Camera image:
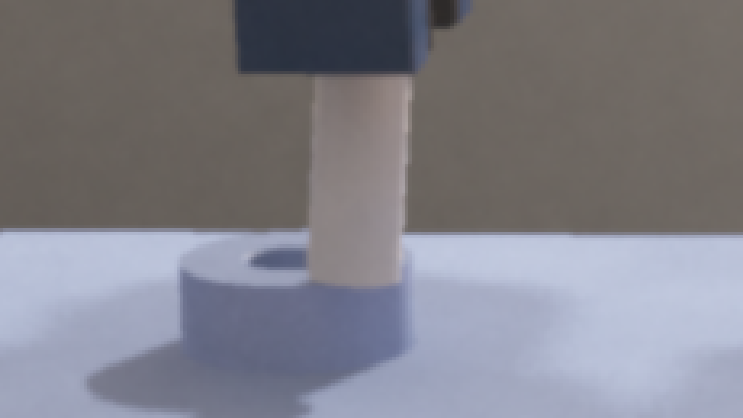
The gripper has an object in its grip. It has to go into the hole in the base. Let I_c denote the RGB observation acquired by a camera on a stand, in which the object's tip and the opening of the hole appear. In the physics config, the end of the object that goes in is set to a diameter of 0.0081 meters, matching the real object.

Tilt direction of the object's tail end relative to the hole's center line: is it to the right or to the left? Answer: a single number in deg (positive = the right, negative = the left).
5
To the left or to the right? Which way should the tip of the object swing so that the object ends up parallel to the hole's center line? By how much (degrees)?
right, 5°
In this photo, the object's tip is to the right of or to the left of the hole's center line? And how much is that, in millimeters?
right, 5.0 mm
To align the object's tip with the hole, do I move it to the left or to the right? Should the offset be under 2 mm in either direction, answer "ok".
left
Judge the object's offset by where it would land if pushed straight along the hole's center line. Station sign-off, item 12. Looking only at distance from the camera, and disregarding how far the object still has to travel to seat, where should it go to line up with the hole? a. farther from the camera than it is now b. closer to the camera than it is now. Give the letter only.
a
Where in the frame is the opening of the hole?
[294, 257]
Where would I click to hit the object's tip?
[353, 276]
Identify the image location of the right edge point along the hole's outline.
[344, 256]
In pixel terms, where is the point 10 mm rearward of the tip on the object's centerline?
[358, 164]
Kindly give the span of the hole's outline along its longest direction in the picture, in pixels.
99 px
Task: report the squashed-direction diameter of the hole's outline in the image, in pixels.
23 px
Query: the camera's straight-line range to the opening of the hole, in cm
44.2 cm
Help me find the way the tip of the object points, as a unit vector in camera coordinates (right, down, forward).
[-0.02, 0.99, 0.17]
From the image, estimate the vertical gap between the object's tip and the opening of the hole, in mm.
0.5 mm
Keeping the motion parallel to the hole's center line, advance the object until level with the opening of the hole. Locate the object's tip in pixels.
[353, 282]
